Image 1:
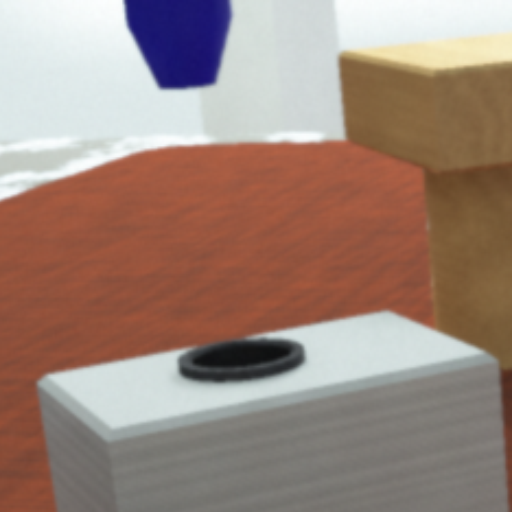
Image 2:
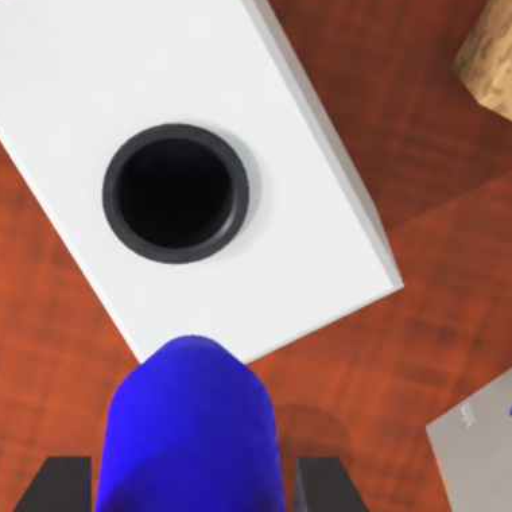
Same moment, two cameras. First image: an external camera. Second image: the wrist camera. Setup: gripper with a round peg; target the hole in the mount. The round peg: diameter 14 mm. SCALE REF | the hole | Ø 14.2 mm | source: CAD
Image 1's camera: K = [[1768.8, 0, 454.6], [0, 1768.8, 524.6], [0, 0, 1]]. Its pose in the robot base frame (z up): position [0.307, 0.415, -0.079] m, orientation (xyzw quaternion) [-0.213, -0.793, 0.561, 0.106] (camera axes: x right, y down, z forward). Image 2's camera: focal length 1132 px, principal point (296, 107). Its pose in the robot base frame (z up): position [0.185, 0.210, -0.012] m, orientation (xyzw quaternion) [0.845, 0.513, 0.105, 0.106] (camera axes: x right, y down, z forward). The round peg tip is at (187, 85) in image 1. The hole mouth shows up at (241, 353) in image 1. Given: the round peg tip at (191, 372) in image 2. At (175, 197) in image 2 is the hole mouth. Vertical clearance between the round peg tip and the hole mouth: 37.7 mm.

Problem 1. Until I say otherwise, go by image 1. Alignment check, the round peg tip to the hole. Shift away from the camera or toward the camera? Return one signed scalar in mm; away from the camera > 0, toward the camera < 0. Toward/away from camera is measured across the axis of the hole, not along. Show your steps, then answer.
Image 1: tip at (187, 85), hole at (241, 353)
Image 2: tip at (191, 372), hole at (175, 197)
Let g be the gap along the axis, d the offset away from image 1's camera, and s the offset to the right in image 1
s ≈ -2.9 mm
In image 1 it looks 35.9 mm out along the axis: 0.97 g + 0.25 d = 35.9
In image 2 it looks 2.9 mm across the axis (right is positive): -0.97 d - 0.25 s = 2.9
Solving: g = 37.6 mm, d = -2.2 mm
So: 2.2
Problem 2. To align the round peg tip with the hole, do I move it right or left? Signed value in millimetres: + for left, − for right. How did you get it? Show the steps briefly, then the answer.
Tip at (187, 85), hole at (241, 353)
Gap along the axis ≈ 37.7 mm
Pushed straight in, it lands at (221, 359)
Its miss has a component of 20.6 px left
Scale that way ≈ 7.15 px/mm
Offset = 20.6 / 7.15 = 2.9 mm
So: -2.9
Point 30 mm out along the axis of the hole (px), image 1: (215, 139)
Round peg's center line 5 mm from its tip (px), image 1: (182, 46)
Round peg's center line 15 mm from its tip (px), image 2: (191, 470)
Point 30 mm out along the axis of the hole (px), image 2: (165, 309)
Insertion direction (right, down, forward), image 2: [-0.07, -0.29, 0.96]
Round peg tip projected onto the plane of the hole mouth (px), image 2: (197, 216)
